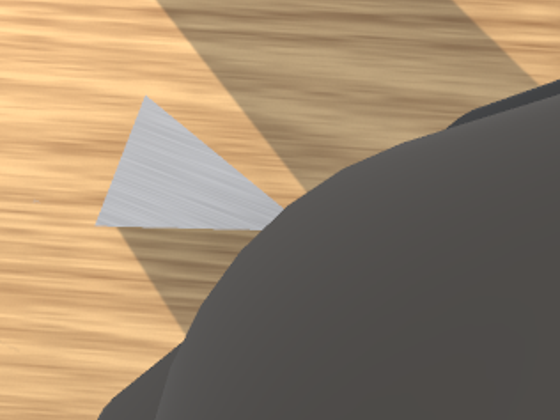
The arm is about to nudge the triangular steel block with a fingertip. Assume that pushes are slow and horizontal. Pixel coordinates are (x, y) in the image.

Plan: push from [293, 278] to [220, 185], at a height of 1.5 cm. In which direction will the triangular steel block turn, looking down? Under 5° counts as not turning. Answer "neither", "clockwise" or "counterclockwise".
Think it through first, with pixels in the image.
In the image, it goes mostly up.
The center of mass is at [186, 185].
The push's line passes right of the center of mass.
Pushing up, right of the center of mass, turns it counterclockwise.
Answer: counterclockwise
